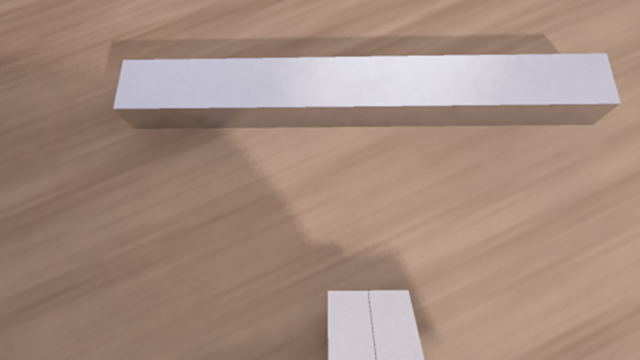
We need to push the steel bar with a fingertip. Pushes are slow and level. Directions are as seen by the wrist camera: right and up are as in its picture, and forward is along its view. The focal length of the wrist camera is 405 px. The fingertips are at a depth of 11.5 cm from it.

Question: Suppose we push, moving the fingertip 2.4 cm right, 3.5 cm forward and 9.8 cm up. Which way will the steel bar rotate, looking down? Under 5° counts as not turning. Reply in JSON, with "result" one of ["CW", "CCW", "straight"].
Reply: {"result": "CCW"}
